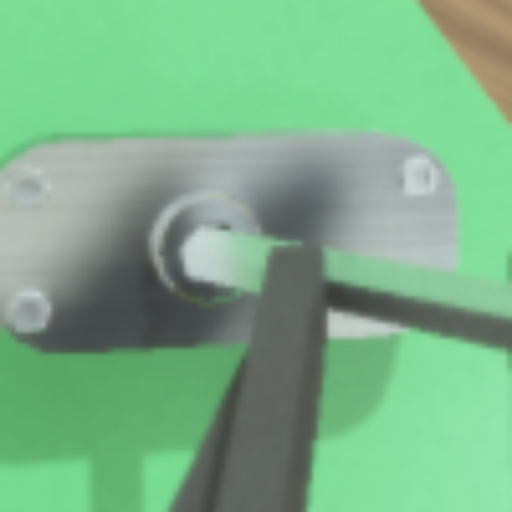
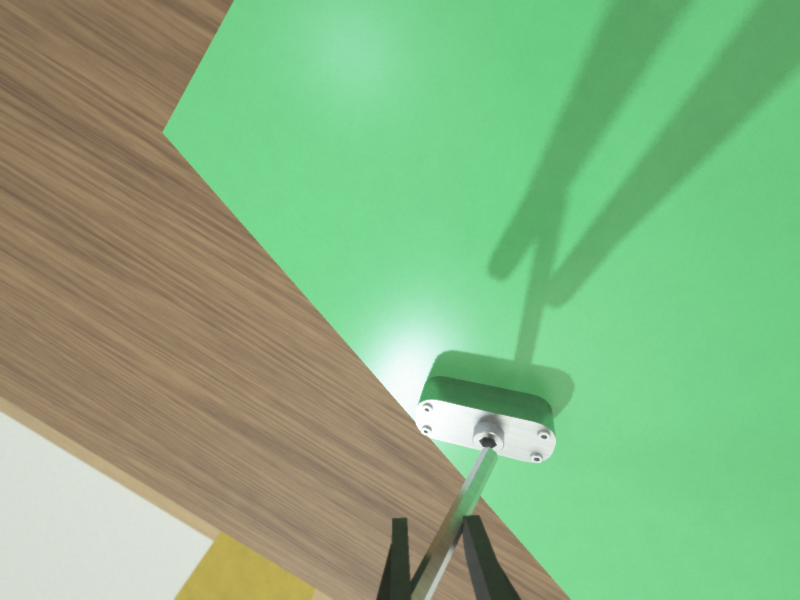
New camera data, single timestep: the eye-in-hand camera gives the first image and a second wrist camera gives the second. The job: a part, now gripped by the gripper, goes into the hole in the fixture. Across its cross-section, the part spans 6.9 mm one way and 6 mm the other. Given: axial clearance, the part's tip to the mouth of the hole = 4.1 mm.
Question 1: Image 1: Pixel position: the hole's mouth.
[211, 250]
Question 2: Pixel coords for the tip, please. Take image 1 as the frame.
[204, 253]
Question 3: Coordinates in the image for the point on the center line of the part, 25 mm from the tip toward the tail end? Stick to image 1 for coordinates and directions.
[317, 276]
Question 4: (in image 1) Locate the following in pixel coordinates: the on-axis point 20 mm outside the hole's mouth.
[240, 272]
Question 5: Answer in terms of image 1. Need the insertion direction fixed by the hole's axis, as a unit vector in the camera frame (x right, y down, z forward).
[-0.31, -0.02, 0.95]
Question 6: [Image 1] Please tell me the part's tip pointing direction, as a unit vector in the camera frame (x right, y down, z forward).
[-0.61, -0.01, 0.80]
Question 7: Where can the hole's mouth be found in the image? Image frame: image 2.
[487, 442]
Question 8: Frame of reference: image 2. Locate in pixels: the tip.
[490, 452]
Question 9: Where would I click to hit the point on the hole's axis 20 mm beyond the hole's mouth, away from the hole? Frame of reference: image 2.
[484, 489]
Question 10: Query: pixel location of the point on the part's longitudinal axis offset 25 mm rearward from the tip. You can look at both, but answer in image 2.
[463, 506]
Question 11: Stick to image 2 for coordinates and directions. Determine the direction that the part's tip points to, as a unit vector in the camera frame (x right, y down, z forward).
[0.58, -0.41, 0.70]
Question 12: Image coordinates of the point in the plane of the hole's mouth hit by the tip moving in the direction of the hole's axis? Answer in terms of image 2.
[491, 444]
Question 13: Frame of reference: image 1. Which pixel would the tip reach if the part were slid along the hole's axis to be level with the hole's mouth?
[199, 249]
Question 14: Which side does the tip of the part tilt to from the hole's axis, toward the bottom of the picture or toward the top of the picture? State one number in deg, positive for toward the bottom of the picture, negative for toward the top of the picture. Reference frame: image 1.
0
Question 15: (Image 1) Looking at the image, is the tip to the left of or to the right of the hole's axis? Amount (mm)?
1.4 mm left
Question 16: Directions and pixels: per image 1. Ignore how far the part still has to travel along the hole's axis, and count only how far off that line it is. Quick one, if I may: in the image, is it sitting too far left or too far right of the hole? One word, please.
left
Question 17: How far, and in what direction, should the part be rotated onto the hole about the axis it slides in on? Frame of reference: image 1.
15 degrees counterclockwise
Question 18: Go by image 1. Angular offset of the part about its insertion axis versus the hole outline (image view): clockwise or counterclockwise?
clockwise
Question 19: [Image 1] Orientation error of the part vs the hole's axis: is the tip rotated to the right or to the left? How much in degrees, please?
19 degrees left
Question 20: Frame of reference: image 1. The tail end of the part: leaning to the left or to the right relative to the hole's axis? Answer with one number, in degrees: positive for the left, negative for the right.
-19
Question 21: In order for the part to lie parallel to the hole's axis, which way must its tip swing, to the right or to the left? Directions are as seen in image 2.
left
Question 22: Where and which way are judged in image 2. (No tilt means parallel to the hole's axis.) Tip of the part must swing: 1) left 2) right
1
